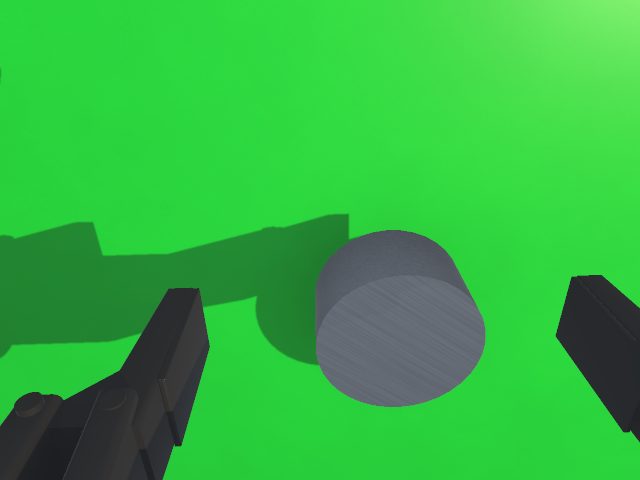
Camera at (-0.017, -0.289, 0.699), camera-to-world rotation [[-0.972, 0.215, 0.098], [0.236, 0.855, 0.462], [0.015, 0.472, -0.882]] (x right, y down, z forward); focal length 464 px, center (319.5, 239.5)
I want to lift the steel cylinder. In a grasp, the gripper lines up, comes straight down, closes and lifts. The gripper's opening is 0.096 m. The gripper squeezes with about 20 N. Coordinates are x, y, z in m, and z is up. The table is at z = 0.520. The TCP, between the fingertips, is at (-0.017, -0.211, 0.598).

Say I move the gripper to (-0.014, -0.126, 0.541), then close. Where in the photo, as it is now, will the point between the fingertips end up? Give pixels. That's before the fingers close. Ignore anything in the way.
(392, 381)

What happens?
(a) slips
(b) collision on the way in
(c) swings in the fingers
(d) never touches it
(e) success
a

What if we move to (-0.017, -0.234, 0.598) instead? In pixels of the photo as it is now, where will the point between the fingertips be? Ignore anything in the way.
(367, 238)

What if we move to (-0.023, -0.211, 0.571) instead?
(389, 255)

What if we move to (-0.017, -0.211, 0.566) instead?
(370, 252)

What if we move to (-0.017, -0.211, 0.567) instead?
(370, 254)

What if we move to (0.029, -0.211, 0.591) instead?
(226, 328)

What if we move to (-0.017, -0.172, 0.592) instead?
(402, 397)

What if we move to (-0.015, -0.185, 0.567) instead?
(379, 315)
